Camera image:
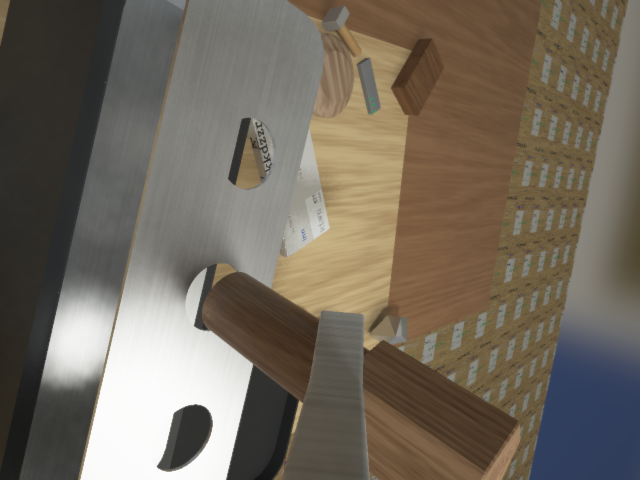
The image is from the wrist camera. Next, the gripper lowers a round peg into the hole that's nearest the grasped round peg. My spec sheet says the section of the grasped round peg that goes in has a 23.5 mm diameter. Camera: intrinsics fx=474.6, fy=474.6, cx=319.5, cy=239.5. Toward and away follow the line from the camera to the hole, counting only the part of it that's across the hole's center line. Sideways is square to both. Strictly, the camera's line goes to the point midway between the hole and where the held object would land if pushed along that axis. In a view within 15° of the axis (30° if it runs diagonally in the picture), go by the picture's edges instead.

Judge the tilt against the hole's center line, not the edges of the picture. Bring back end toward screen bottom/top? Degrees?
Toward screen top, 7°
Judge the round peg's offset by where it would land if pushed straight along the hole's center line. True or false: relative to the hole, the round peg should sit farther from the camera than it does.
False
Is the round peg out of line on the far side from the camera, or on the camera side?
On the far side from the camera, 2.3 mm.
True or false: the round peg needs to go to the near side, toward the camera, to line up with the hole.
True
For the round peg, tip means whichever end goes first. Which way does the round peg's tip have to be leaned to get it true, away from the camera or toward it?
Away
